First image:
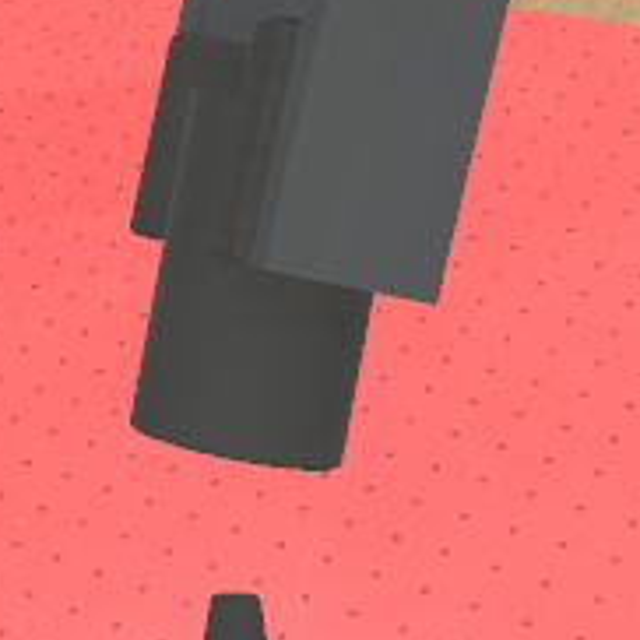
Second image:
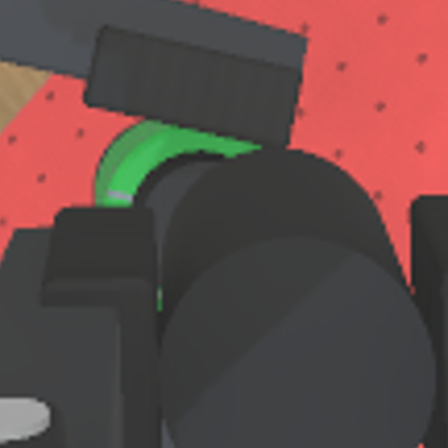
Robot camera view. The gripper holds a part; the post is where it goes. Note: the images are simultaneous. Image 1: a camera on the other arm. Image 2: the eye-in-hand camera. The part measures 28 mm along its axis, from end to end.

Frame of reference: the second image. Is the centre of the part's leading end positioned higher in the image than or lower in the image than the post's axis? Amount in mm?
lower, 1.1 mm
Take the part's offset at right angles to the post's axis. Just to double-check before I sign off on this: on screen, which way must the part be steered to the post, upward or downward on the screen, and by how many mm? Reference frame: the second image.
Upward, 1.1 mm
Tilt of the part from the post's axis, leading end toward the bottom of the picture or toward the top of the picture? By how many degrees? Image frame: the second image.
up, 10°
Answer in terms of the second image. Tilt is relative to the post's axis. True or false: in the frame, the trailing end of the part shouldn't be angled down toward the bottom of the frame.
True
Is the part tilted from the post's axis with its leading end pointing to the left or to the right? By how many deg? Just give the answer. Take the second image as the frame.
right, 3°
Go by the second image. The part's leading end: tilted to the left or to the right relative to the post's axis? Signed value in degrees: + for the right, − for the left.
3
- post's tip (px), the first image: (235, 597)
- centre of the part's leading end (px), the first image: (234, 445)
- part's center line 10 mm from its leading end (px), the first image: (257, 327)
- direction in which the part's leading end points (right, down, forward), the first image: [-0.19, 0.98, 0.01]
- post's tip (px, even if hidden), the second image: (214, 239)
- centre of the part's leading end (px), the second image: (276, 263)
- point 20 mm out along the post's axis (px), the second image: (232, 256)
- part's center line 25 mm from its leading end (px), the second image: (293, 362)
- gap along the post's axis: 11.8 mm
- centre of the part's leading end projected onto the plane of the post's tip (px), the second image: (263, 252)
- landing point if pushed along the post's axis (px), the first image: (234, 586)
